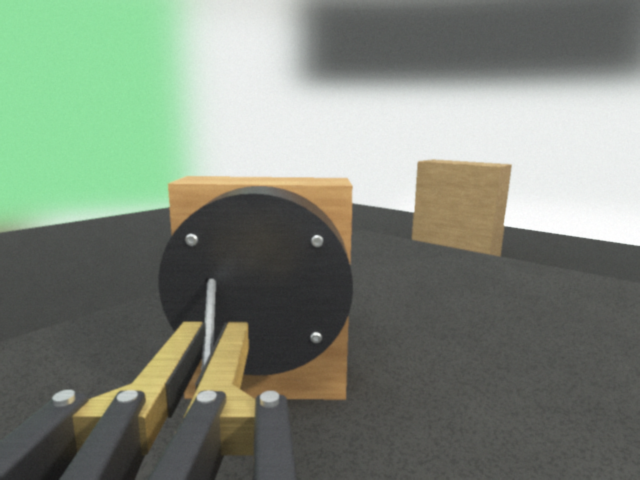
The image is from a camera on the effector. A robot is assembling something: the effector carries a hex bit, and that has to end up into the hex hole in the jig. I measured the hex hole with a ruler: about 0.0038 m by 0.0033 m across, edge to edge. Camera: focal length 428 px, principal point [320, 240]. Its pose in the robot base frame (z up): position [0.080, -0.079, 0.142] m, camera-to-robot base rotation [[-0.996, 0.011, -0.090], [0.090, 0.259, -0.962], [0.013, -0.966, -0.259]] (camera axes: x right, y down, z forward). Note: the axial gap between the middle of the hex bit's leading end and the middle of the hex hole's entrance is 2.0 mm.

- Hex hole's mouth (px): [208, 281]
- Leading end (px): [211, 281]
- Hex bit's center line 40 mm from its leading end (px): [208, 338]
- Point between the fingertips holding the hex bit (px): [215, 335]
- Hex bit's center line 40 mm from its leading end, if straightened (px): [184, 322]
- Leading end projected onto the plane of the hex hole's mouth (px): [212, 280]
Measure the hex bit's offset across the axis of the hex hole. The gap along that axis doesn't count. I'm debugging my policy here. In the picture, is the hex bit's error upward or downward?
Upward
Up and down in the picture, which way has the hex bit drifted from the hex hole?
Up
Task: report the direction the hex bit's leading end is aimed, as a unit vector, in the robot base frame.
[0.11, -0.98, 0.16]
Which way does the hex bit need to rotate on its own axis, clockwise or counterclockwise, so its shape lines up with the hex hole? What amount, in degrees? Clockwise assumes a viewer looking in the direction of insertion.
Can't tell exactly from this view: probably between 11 deg clockwise and 22 deg counterclockwise. I'd look again from closer, or from another side.
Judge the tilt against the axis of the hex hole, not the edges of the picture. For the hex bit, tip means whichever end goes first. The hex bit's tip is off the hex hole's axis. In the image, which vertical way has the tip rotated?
Up
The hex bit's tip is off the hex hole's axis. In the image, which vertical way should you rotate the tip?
Down
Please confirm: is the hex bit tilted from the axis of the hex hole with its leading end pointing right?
No
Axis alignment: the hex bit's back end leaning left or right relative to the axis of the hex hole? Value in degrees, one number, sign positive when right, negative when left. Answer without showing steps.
11
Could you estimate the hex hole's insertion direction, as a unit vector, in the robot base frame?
[-0.08, -1.00, 0.00]
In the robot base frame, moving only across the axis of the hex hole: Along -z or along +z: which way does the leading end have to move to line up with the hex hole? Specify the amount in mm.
-z, 0.8 mm
